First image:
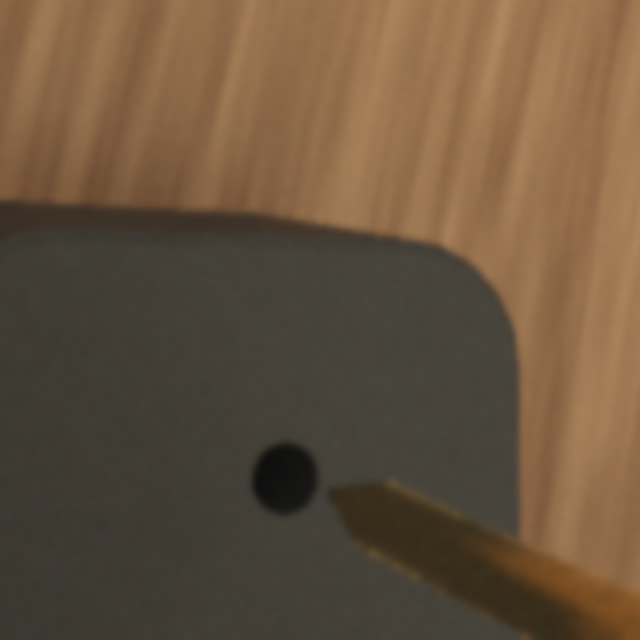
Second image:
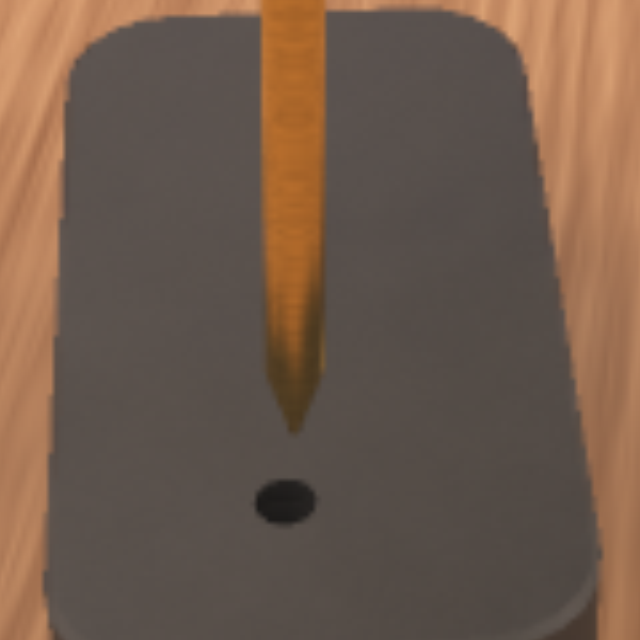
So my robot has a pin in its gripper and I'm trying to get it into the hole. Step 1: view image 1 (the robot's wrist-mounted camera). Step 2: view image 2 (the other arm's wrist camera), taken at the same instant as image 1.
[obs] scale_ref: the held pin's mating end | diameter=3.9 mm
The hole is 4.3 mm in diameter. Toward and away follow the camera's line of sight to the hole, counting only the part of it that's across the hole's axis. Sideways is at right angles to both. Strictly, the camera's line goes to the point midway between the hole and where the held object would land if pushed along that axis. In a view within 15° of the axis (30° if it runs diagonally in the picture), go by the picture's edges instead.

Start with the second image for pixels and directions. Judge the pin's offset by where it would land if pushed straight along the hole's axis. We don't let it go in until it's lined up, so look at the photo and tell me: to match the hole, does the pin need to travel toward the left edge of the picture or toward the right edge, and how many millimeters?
Toward the left edge, 0.9 mm

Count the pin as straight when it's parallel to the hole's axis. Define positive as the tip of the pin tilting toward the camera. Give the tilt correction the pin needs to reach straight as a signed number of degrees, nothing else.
-2

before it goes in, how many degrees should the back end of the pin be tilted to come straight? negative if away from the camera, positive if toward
+2°

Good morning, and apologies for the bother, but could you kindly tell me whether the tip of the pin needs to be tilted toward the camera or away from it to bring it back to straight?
Away

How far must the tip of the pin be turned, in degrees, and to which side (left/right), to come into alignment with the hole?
2 degrees, right

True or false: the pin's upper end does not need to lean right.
true

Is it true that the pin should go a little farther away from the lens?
Yes

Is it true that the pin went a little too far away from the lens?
No
